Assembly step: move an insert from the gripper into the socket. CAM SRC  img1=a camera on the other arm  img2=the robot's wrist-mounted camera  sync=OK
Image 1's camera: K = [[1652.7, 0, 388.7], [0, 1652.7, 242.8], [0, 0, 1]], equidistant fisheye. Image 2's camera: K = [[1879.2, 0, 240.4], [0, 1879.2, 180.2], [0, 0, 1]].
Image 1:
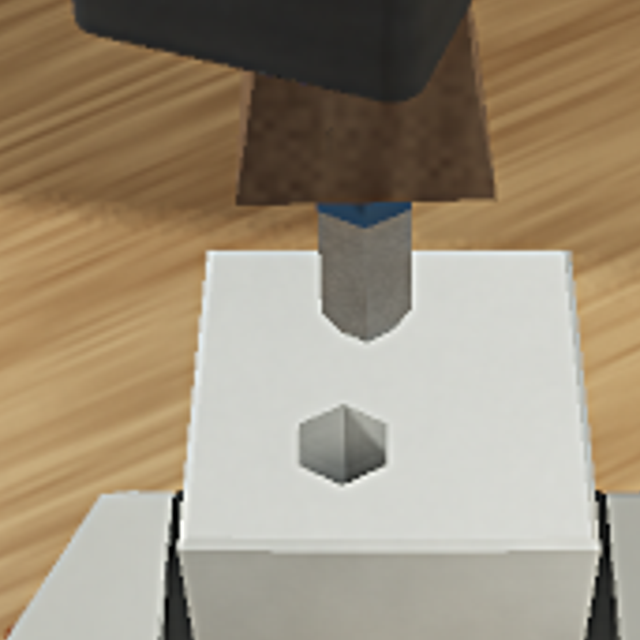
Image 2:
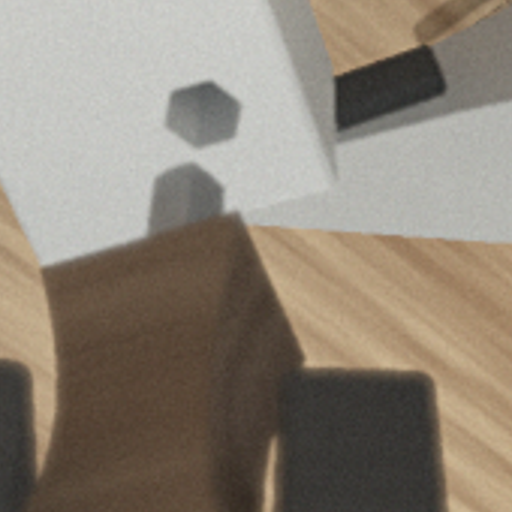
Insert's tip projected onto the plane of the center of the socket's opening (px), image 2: [195, 98]
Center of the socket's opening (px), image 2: [203, 114]
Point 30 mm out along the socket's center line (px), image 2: [185, 355]
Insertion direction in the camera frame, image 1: [0.00, 0.71, 0.71]
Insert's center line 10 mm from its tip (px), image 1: [364, 194]
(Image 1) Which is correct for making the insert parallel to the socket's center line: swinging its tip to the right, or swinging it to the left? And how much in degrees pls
0.0°
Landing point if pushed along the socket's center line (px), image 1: [367, 443]
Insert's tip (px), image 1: [366, 320]
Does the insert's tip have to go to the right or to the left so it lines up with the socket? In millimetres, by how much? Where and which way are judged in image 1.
2 mm left
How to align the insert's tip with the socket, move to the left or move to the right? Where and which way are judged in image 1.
Left
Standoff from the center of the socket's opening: 12 mm
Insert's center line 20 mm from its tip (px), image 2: [170, 354]
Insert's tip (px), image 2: [189, 180]
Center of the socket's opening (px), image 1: [342, 444]
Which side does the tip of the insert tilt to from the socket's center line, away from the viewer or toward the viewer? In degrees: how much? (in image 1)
0.7° toward
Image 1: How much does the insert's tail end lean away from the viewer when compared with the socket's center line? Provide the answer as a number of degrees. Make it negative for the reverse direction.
0.7
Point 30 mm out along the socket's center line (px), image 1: [330, 78]
